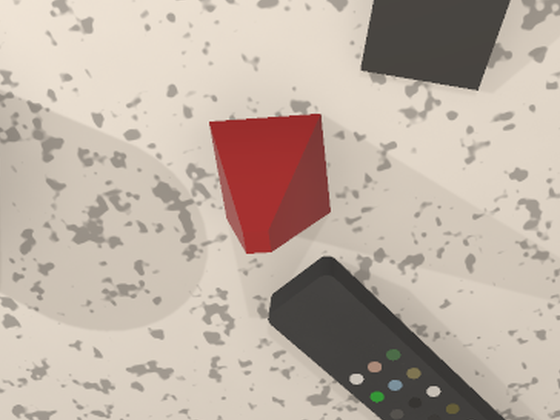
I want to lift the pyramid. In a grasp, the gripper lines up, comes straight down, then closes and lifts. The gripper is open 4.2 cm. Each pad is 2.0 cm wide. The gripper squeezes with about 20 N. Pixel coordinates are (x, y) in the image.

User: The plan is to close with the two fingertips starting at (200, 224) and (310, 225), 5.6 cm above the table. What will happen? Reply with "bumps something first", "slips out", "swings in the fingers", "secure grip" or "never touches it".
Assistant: secure grip
